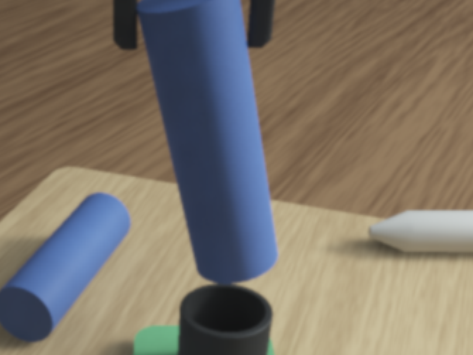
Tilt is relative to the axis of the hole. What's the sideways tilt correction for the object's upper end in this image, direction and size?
Right, 13°
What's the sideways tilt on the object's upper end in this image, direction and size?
Left, 13°
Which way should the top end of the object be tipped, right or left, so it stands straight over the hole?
It should be tipped right.
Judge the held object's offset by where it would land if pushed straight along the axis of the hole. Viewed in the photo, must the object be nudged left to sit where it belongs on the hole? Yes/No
Yes
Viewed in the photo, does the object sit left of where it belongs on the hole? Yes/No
No
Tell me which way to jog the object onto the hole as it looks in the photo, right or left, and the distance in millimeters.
Left, 1.8 millimeters
